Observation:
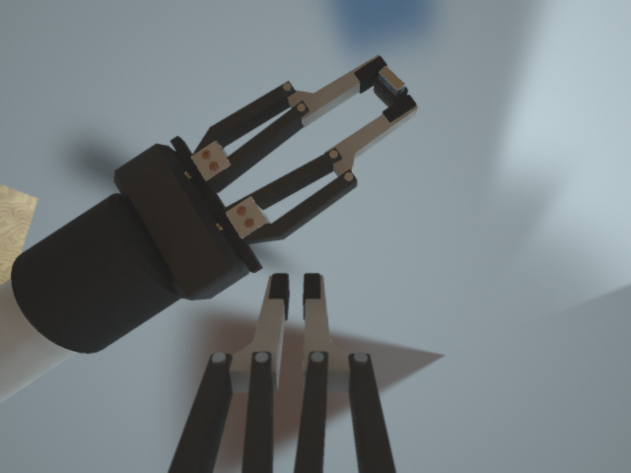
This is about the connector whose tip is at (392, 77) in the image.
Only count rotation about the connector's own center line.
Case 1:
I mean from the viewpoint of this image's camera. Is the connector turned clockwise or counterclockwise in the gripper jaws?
Counterclockwise
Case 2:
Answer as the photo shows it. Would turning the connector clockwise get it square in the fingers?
Yes
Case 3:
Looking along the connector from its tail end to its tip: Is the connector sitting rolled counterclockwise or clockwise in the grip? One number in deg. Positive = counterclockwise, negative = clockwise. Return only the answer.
-9.6
